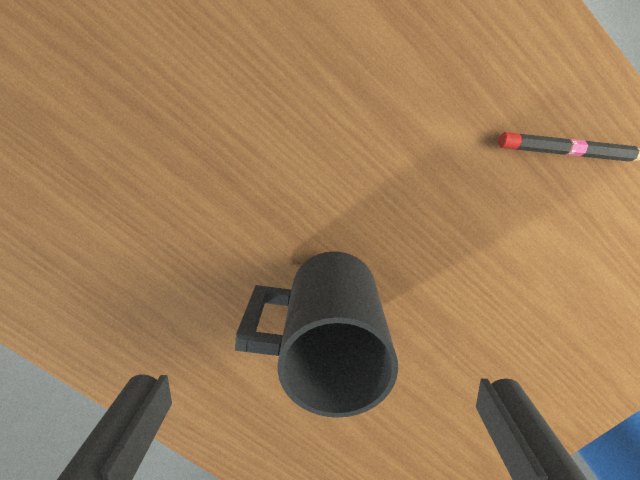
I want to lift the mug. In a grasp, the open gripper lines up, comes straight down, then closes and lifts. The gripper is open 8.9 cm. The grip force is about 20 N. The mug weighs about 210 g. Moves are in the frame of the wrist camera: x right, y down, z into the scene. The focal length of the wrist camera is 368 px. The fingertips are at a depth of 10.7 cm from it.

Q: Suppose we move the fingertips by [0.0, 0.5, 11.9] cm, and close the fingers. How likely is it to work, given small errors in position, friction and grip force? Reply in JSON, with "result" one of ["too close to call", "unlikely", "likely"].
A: {"result": "too close to call"}
